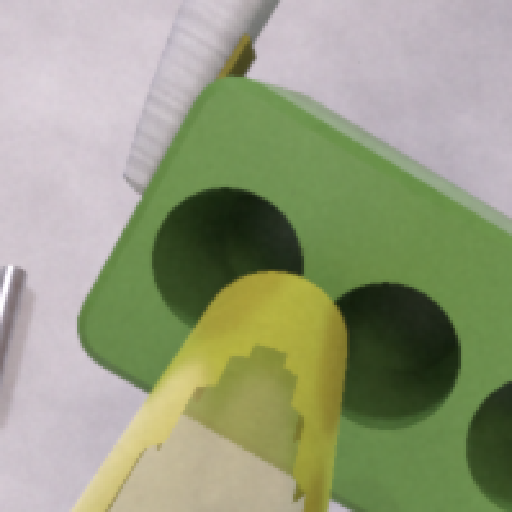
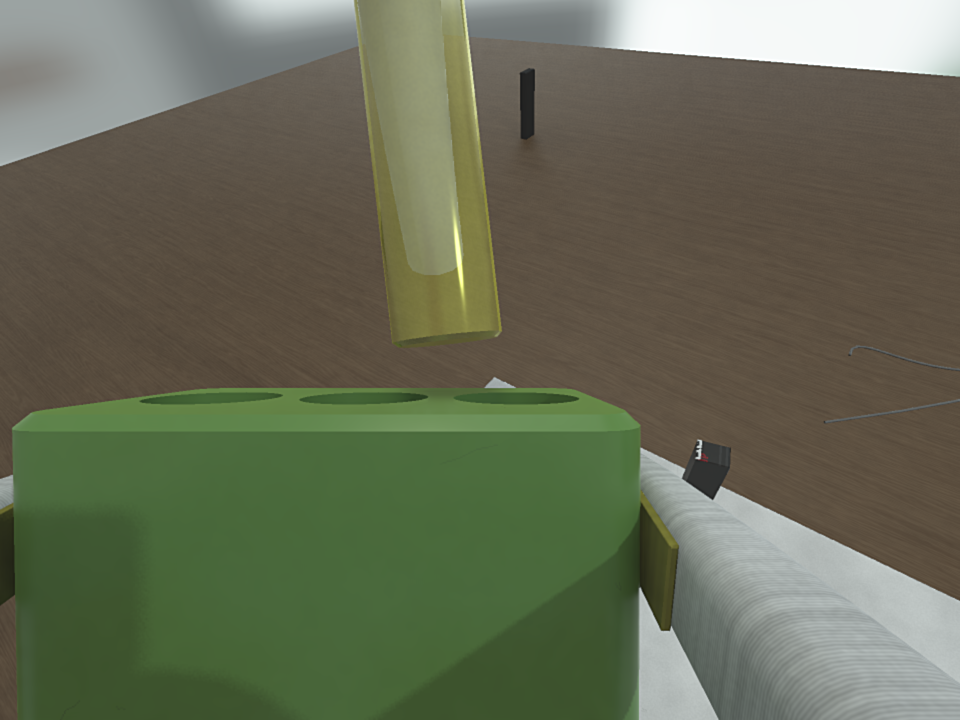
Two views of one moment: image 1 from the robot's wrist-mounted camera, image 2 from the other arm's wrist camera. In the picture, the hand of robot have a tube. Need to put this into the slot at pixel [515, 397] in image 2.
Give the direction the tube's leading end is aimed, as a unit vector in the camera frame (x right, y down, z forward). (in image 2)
[0.11, 0.99, 0.00]
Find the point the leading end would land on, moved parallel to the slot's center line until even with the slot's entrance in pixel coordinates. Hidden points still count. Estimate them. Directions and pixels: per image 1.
(286, 332)
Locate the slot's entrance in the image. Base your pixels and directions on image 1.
(227, 263)
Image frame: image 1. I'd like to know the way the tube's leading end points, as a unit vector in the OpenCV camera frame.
[-0.06, -0.25, 0.97]
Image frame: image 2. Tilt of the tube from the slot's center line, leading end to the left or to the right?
Right
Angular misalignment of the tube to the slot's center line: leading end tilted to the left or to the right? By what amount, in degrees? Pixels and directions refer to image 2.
Right, 6°
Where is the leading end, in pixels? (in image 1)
(274, 342)
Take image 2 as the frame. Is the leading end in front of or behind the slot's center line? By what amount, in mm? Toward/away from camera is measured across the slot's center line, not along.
Behind, 4.9 mm
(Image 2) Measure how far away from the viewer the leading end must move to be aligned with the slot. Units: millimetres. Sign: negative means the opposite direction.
-4.9
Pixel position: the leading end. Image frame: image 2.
(448, 342)
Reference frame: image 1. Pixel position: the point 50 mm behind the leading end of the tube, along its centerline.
(238, 440)
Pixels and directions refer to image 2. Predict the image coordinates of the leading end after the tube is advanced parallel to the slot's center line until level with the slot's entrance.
(448, 395)
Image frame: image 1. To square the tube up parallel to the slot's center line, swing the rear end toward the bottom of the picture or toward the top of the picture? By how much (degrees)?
Up, 4°
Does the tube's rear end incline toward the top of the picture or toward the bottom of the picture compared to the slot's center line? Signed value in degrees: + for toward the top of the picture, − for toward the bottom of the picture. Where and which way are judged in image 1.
-4
